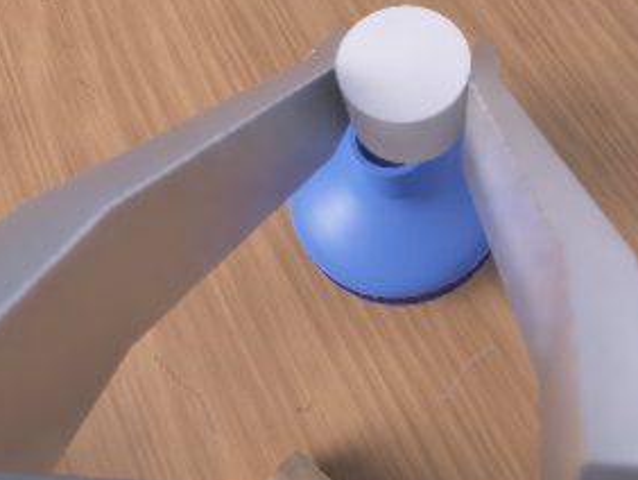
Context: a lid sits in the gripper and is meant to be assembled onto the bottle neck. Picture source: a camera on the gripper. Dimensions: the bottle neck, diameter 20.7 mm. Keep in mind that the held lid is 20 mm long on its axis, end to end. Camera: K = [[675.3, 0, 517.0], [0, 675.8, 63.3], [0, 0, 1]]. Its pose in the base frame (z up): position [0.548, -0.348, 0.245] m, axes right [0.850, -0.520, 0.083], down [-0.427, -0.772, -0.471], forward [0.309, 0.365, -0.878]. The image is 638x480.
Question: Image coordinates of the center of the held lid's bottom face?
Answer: x=410, y=109
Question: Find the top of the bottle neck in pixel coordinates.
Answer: x=391, y=133
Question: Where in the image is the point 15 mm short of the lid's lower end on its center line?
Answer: x=405, y=75
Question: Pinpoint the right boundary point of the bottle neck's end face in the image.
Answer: x=433, y=125
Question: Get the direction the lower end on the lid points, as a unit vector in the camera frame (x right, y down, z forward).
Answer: [-0.08, 0.48, 0.87]
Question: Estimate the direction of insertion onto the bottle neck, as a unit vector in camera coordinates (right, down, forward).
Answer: [-0.08, 0.47, 0.88]
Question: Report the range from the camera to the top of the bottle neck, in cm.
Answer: 16.2 cm
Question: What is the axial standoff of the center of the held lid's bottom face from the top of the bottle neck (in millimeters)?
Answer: 19.7
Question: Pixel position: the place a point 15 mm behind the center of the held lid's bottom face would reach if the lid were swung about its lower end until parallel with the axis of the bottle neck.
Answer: x=405, y=76
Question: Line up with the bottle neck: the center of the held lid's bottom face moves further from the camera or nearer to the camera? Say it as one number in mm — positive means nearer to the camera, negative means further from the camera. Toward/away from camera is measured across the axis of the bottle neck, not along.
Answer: -3.7
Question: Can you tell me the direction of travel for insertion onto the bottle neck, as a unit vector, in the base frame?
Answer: [0.00, 0.00, -1.00]
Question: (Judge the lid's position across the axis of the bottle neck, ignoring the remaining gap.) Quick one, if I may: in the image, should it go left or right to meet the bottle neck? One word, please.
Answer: left
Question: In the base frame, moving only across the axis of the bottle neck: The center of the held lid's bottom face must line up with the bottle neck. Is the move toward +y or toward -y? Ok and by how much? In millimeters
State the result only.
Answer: 5.1 mm +y
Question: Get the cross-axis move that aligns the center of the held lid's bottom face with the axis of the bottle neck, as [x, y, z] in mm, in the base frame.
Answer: [-3.5, 5.1, 0.0]
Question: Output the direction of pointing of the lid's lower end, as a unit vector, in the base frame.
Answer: [-0.01, -0.01, -1.00]
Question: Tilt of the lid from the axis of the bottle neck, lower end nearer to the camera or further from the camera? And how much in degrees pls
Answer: 1° nearer
